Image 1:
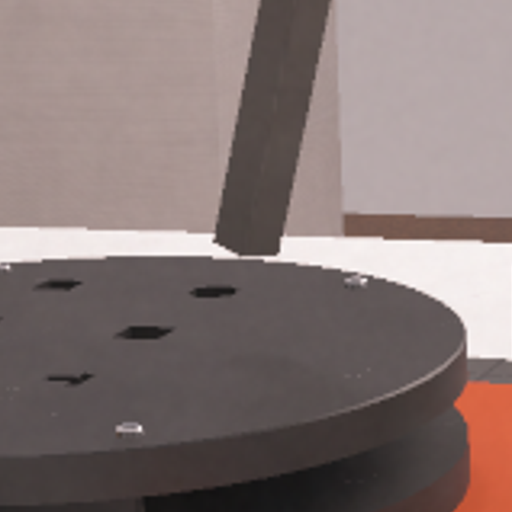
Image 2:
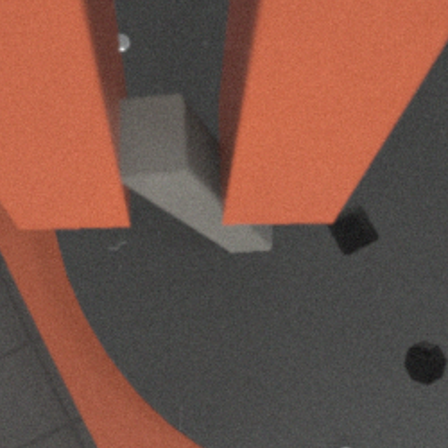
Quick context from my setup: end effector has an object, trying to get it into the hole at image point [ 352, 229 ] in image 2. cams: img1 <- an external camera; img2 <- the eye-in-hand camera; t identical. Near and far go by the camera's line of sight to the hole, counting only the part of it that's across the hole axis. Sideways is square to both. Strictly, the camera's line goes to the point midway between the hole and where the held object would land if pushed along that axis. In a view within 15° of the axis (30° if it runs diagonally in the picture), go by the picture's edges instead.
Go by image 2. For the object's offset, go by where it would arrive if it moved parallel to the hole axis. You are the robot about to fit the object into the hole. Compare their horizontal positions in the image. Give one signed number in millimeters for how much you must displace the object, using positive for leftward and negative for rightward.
-17.7 mm
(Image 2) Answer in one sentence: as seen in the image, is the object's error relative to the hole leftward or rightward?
Its error is leftward.
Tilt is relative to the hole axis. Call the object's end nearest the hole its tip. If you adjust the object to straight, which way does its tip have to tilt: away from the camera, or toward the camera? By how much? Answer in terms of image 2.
Toward the camera, 12 degrees
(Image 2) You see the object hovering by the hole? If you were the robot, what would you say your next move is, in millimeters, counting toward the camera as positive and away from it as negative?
-14.7 mm
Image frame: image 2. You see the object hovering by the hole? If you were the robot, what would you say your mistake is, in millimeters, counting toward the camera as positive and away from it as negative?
+14.7 mm
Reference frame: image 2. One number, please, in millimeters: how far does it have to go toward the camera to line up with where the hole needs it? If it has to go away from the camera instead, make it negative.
-14.7 mm
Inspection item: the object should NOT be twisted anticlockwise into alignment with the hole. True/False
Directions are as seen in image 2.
False
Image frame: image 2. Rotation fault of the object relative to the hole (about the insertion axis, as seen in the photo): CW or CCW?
CW
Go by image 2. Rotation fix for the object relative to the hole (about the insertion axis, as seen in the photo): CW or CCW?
CCW
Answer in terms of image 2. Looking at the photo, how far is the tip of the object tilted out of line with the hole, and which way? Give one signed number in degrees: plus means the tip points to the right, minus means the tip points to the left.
8°
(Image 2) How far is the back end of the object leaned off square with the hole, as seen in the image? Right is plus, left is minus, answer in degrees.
-8°
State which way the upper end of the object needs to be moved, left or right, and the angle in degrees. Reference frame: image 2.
Right, 8 degrees
